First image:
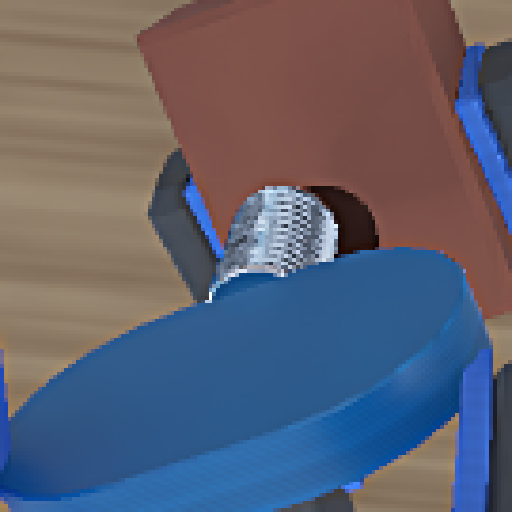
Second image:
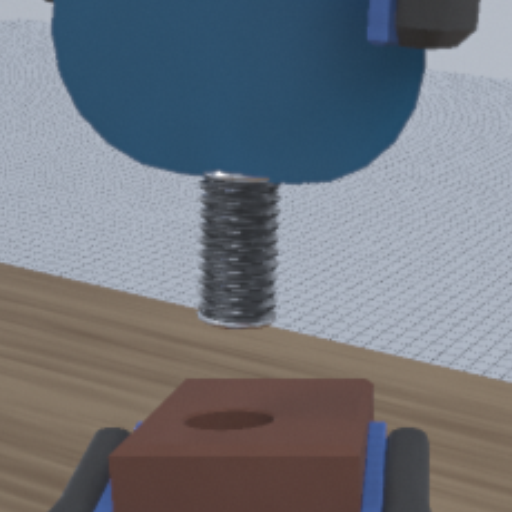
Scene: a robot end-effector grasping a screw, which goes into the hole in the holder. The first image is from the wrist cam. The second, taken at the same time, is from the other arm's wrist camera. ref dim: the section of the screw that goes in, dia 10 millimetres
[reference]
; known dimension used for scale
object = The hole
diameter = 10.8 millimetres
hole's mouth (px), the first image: [325, 238]
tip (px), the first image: [285, 231]
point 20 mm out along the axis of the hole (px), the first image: [272, 307]
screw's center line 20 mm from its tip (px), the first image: [257, 328]
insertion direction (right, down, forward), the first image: [0.18, -0.38, 0.91]
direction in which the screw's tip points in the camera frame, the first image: [0.04, -0.48, 0.88]
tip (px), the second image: [237, 318]
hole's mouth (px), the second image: [229, 418]
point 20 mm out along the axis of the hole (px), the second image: [221, 252]
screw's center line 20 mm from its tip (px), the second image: [241, 152]
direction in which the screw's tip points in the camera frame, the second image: [-0.09, 0.91, 0.40]
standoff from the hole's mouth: 11.5 mm
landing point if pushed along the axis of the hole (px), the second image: [241, 409]
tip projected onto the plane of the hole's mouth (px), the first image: [315, 195]
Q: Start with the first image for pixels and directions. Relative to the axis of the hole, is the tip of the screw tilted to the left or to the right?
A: left
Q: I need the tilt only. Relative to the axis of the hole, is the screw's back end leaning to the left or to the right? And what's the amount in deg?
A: 8° right
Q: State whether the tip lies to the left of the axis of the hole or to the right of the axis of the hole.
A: left
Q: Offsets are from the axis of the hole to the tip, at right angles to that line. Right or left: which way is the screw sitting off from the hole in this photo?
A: left
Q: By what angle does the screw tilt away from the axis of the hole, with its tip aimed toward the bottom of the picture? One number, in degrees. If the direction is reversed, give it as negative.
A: -6
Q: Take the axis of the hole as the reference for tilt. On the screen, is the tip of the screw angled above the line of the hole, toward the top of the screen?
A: Yes
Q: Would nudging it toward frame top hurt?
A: Yes
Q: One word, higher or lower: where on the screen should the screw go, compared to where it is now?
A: lower
